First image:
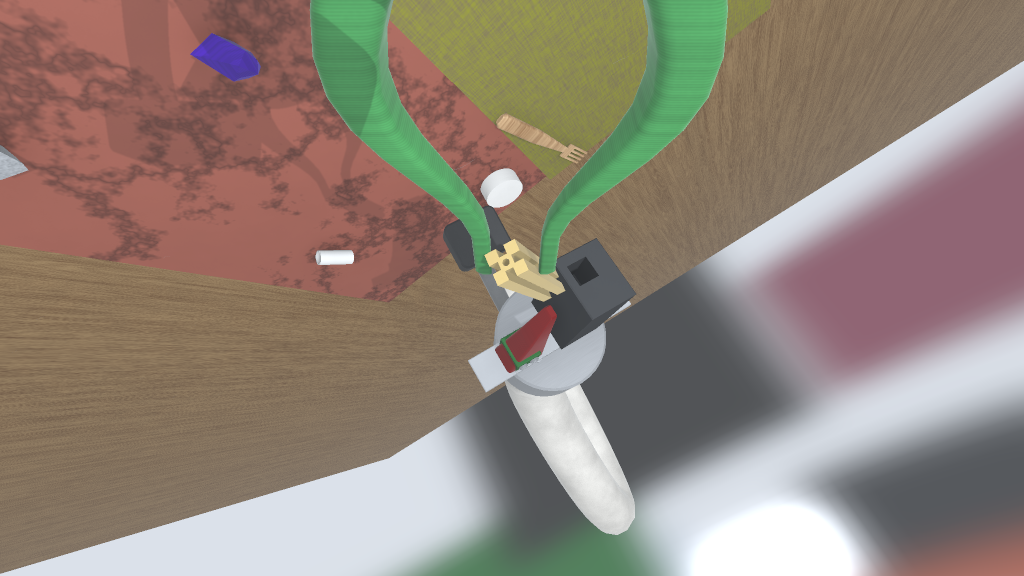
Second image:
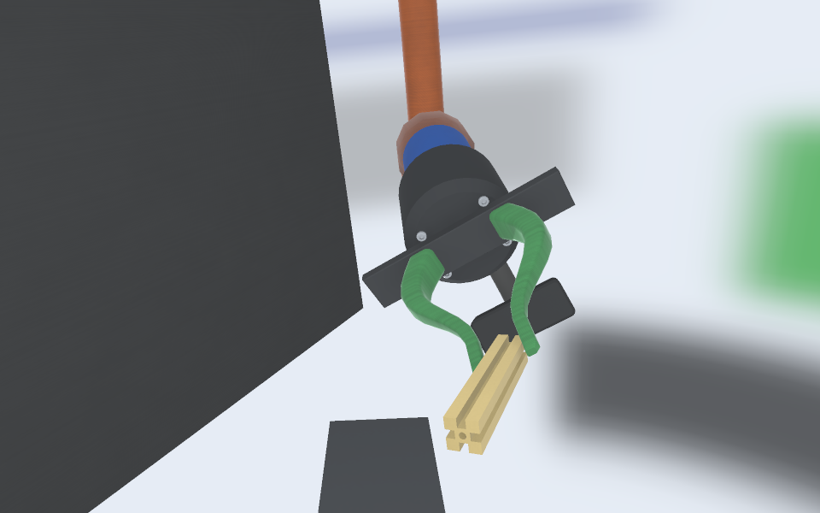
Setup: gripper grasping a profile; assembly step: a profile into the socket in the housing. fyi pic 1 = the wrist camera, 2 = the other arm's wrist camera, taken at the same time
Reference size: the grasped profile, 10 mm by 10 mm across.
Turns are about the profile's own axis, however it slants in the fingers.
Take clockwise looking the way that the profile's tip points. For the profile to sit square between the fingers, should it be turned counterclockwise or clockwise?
Clockwise
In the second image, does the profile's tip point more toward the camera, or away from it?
Toward
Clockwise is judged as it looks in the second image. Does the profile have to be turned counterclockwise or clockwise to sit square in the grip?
Counterclockwise
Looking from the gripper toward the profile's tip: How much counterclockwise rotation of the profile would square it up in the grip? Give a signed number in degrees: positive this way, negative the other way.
-24.5
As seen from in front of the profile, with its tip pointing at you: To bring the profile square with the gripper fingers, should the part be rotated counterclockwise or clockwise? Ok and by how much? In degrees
24.5° counterclockwise
